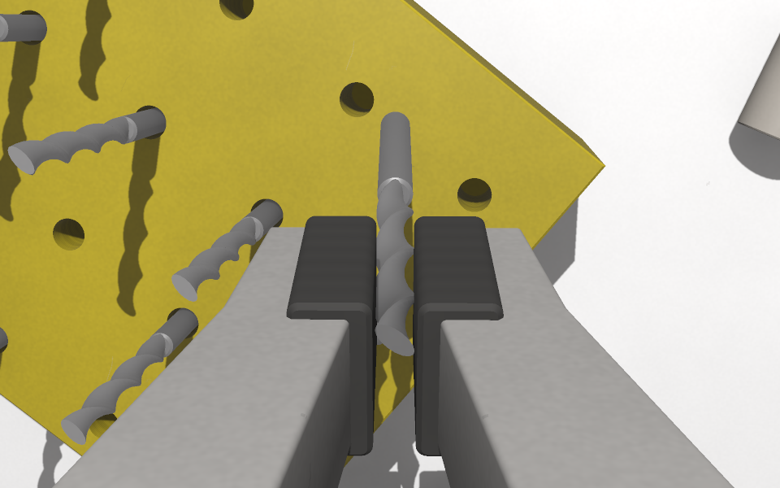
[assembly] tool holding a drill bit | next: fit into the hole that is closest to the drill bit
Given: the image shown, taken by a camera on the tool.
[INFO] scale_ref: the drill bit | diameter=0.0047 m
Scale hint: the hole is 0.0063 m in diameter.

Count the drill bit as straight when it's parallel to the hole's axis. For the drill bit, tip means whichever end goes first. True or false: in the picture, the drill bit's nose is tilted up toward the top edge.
True
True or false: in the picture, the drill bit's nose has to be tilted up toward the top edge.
False
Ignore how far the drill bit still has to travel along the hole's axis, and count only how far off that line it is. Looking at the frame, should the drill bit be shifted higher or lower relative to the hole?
Higher
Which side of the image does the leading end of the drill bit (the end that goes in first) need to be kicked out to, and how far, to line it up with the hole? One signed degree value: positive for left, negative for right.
-5°
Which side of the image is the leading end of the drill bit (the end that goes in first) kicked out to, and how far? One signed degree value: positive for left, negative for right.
5°
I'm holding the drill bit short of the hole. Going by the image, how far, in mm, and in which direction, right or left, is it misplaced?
8.8 mm, right
